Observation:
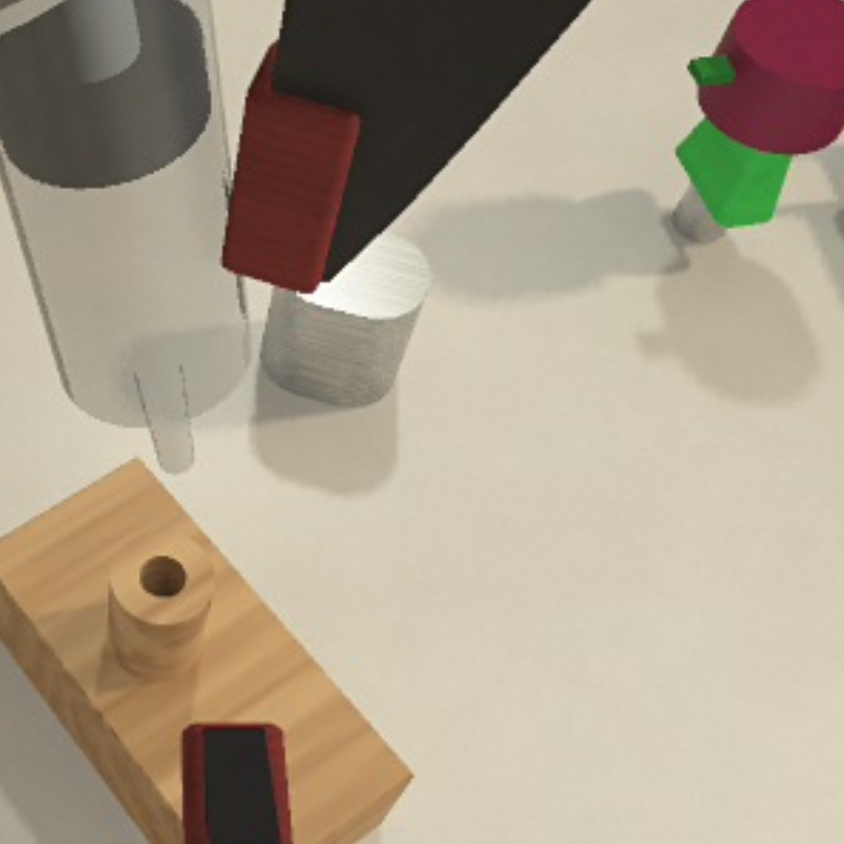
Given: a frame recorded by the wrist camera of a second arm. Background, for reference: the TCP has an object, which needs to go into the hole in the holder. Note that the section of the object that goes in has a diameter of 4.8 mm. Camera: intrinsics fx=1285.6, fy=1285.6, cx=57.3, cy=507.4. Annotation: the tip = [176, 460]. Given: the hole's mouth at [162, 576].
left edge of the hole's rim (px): [139, 573]
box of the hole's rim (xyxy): [139, 556, 186, 597]
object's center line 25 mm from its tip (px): [141, 292]
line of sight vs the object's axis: 39 degrees
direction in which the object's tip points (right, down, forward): [0.20, 0.59, 0.79]
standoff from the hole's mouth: 28.0 mm
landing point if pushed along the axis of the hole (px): [160, 582]
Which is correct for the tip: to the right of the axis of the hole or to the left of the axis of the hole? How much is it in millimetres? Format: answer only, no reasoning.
0.2 mm left
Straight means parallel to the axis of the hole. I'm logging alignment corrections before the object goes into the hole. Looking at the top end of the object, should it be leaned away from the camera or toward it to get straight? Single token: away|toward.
toward
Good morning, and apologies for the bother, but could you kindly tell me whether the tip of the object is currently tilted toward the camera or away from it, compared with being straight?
Toward
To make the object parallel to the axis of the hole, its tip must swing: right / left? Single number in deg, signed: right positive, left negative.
-12
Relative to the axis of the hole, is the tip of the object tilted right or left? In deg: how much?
12 degrees right
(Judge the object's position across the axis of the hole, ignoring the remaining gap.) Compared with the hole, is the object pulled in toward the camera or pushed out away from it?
Pulled in
